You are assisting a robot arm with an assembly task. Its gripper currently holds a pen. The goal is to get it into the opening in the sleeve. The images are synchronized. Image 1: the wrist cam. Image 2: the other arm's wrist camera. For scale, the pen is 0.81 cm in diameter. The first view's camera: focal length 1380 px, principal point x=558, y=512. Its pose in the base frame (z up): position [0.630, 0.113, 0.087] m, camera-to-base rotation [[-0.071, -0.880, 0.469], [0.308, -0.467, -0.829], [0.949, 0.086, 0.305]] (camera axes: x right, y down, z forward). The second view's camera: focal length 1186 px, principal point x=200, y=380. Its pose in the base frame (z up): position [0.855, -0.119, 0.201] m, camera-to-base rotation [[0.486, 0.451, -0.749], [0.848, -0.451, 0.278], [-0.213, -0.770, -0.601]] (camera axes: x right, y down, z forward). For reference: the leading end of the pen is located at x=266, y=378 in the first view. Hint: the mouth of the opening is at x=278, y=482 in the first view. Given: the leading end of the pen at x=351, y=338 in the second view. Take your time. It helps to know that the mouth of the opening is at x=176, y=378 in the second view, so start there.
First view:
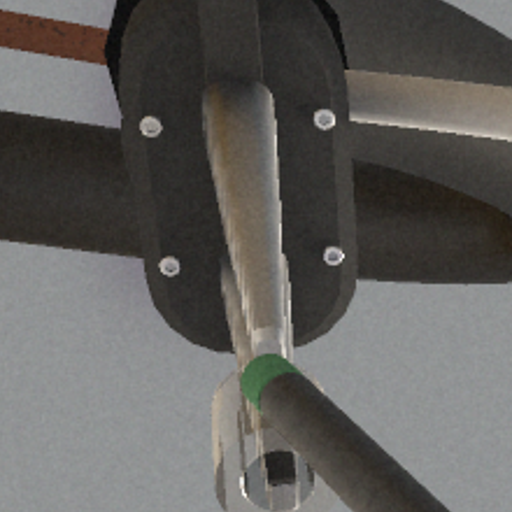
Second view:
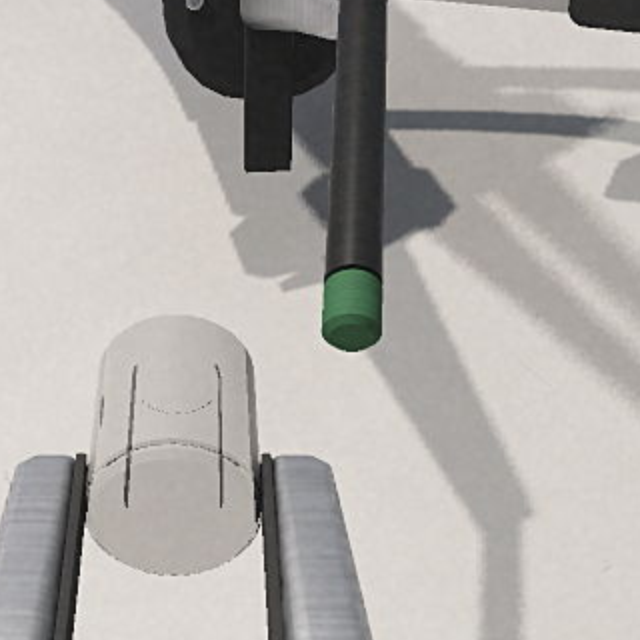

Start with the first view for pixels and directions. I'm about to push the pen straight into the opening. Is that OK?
Not yet. Tilt the pen's tail end 16° left and 6° away from the camera, pivoting on its leading end. Shift the pen 23.1 mm away from the camera. Then guide it straight in.
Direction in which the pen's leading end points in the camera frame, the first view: [-0.49, -0.39, 0.78]
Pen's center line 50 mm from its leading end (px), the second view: x=360, y=86
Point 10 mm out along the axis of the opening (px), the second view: x=177, y=331
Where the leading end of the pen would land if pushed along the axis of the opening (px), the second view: x=358, y=381
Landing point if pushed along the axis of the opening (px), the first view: x=262, y=350
